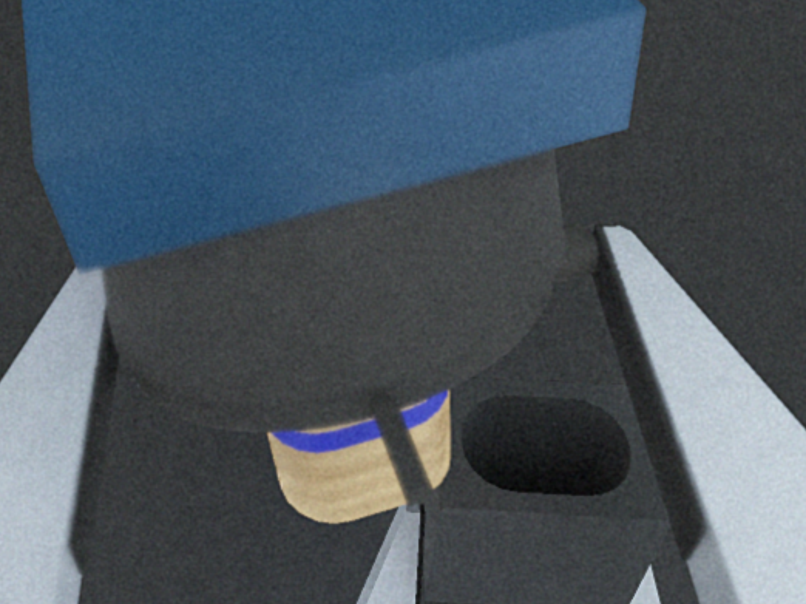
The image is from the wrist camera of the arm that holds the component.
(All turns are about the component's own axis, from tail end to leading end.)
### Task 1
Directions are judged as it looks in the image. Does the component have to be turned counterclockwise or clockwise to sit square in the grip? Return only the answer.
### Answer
Clockwise
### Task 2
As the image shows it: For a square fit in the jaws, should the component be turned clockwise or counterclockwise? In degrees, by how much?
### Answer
Clockwise, 13.3°
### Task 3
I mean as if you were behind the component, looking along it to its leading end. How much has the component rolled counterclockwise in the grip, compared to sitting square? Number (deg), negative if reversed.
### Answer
13.3
